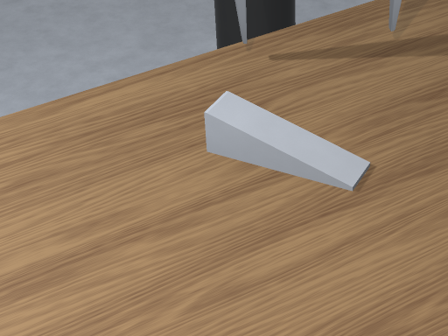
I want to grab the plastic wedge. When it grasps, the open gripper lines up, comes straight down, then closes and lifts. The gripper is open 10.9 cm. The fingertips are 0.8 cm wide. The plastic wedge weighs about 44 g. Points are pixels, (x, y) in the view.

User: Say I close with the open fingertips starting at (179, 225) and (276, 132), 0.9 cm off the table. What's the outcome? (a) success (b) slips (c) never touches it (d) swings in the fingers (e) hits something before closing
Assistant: e
